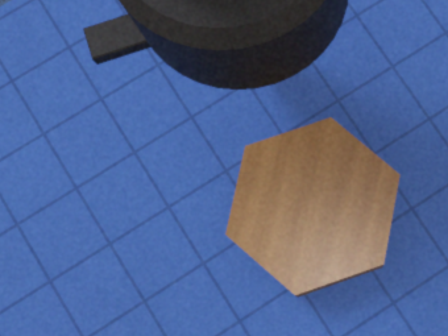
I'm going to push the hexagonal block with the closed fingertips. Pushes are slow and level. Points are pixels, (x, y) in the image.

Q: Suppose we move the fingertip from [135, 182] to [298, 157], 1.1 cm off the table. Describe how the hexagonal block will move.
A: It slides, and turns clockwise by about 30° (seen from above).
